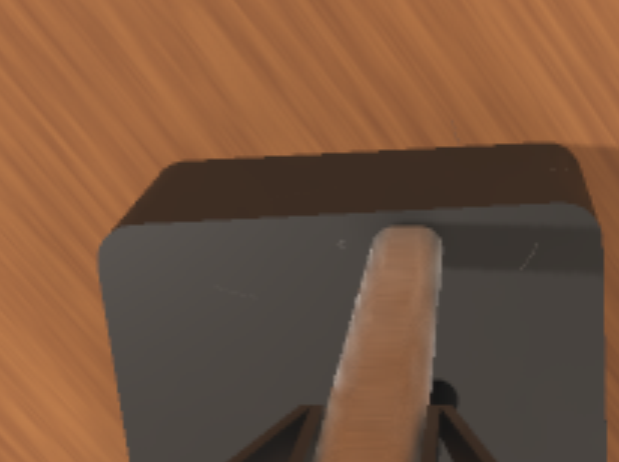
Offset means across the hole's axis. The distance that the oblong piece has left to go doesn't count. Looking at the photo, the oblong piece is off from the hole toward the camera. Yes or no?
Yes
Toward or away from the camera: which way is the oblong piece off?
Toward the camera
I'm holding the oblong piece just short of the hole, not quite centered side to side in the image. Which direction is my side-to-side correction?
Rightward.
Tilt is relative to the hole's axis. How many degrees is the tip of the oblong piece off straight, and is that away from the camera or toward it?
1.8°, away from the camera
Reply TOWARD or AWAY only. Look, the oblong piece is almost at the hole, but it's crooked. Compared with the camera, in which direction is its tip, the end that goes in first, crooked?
AWAY
